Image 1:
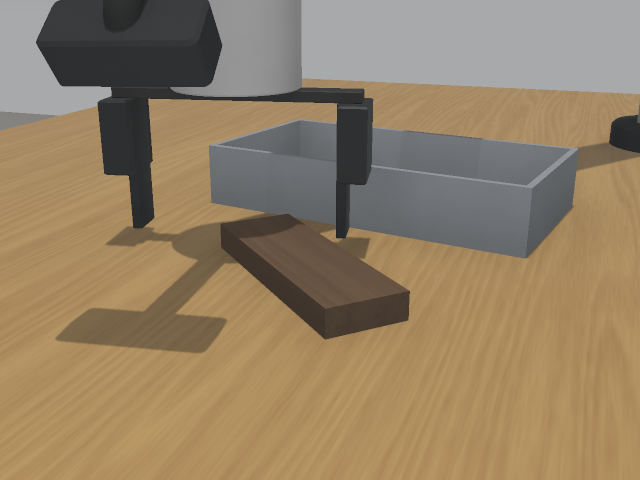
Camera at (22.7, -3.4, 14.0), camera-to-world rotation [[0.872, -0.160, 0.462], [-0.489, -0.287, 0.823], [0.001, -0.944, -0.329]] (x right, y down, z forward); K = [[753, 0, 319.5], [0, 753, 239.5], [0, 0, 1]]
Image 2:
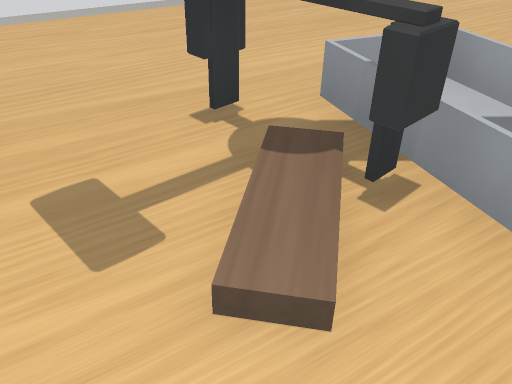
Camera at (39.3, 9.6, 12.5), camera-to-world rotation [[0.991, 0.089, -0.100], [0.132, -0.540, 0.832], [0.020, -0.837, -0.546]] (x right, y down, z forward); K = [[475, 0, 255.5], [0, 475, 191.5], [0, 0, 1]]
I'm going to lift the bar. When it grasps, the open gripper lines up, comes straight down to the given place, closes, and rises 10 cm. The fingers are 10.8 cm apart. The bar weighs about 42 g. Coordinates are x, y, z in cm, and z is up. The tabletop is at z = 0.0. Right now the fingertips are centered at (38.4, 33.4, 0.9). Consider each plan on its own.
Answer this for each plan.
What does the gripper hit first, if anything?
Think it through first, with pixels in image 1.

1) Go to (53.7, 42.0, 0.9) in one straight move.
Path of the gripper's tip: (241, 227) to (384, 164)
Height above the table: 0.9 cm to 0.9 cm
After 1.6 cm, a finger hits the tray at (380, 168).
Answer: The tray

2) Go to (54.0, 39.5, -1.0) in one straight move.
Path of the gripper's tip: (241, 227) to (406, 196)
Height above the table: 0.9 cm to -1.0 cm
After 1.5 cm, a finger hits the tray at (385, 168).
Answer: The tray

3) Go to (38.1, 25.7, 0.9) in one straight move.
Path of the gripper's tip: (241, 227) to (302, 273)
Height above the table: 0.9 cm to 0.9 cm
Nothing is in the way.
Answer: Nothing

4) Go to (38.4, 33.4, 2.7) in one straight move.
Path of the gripper's tip: (241, 227) to (240, 195)
Height above the table: 0.9 cm to 2.7 cm
Nothing is in the way.
Answer: Nothing

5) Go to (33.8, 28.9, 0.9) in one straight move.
Path of the gripper's tip: (241, 227) to (191, 268)
Height above the table: 0.9 cm to 0.9 cm
After 1.6 cm, a finger hits the bar at (327, 239).
Answer: The bar
